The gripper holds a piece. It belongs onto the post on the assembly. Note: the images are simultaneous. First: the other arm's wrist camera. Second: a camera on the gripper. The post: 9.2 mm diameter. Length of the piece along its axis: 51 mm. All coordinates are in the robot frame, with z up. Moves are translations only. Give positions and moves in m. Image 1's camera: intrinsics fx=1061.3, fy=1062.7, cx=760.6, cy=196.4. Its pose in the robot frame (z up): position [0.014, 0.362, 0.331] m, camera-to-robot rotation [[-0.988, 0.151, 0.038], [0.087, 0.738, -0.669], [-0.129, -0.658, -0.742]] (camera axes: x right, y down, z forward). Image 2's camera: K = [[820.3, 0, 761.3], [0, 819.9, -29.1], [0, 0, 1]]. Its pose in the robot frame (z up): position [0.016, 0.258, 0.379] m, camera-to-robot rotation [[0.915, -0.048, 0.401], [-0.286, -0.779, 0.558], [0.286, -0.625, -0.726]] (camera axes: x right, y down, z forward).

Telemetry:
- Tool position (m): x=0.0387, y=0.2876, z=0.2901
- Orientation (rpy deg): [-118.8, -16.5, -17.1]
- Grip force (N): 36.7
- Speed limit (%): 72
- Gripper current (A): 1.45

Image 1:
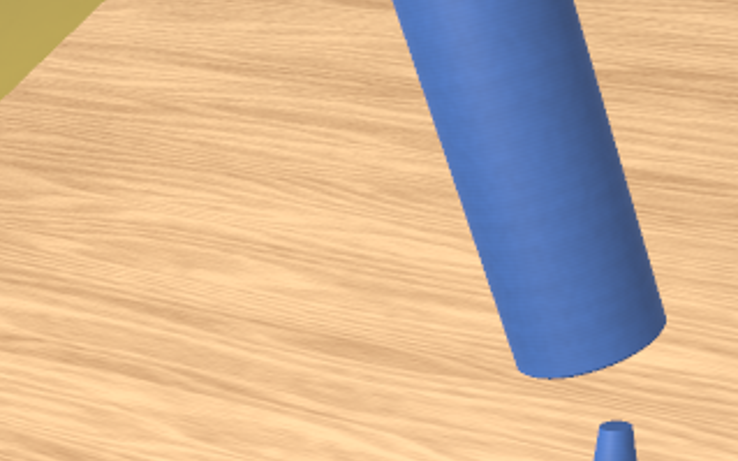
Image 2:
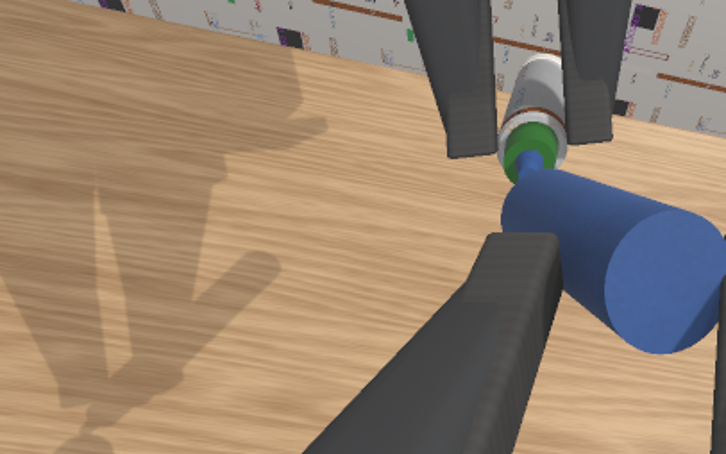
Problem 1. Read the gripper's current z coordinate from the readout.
0.2901

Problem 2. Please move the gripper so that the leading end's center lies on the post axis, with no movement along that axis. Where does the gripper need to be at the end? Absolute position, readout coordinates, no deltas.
x=0.0360, y=0.2911, z=0.2925
